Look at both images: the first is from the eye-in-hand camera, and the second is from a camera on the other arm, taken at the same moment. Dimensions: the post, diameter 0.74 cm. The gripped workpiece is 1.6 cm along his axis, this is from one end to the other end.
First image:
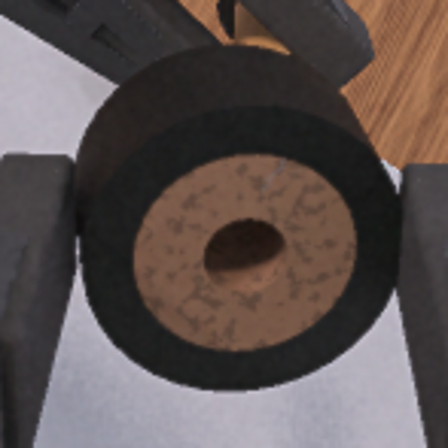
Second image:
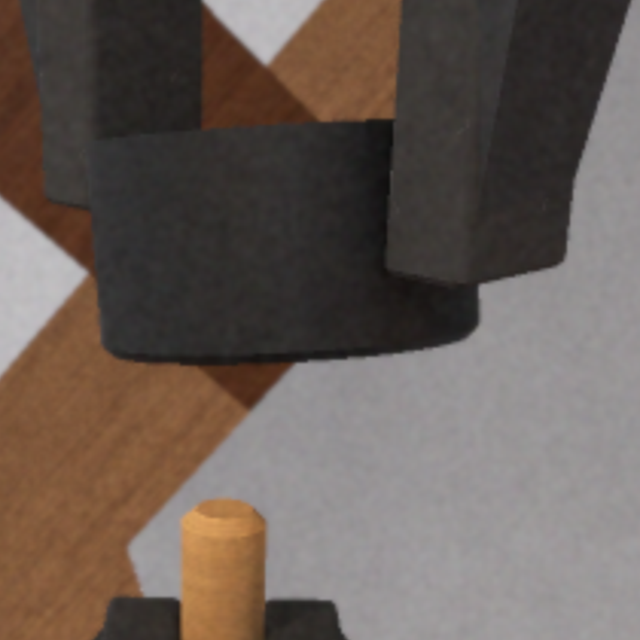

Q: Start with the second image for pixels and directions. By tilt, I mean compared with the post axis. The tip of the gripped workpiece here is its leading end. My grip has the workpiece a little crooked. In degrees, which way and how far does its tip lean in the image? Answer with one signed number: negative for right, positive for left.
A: -4°
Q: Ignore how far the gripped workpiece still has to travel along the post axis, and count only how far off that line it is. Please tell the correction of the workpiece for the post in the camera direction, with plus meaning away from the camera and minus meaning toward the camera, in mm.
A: +1 mm
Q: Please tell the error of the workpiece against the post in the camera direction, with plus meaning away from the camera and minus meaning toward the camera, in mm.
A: -1 mm
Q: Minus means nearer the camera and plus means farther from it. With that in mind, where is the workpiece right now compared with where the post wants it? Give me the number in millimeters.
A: -1 mm
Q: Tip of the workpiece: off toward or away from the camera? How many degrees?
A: Toward, 9°
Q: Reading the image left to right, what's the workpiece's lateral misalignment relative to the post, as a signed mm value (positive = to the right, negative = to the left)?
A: +5 mm
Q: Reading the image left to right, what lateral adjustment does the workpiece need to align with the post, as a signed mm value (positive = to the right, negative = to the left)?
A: -5 mm
